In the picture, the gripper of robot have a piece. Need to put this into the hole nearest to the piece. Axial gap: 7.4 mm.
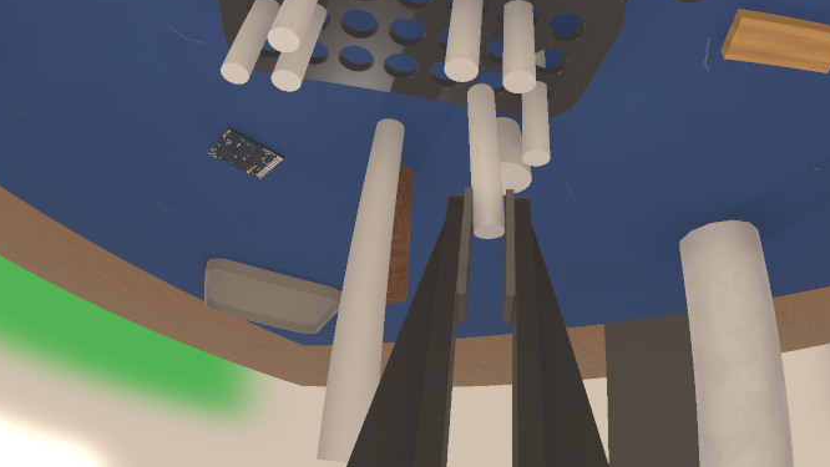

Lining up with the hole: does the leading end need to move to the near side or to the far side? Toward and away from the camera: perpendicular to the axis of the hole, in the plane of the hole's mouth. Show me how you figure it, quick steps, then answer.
Leading end at (480, 91), hole at (491, 83)
Gap along the axis ≈ 7.4 mm
Pushed straight in, it lands at (481, 76)
Its miss has a component of 7.1 px to the near side
Scale that way ≈ 1.99 px/mm
Offset = 7.1 / 1.99 = 3.6 mm
Answer: Far side
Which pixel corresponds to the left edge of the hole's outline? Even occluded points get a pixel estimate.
(474, 83)
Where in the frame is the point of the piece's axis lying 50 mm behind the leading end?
(489, 225)
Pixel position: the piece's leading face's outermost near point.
(480, 83)
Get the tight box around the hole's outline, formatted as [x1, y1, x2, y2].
[474, 71, 508, 95]
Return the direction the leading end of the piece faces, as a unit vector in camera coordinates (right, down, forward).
[-0.06, -0.87, 0.49]
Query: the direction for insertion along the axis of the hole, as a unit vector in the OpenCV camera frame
[0.03, -0.86, 0.51]
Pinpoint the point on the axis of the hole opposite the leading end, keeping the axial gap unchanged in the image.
(490, 99)
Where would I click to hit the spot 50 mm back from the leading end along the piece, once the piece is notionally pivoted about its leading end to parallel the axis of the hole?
(473, 223)
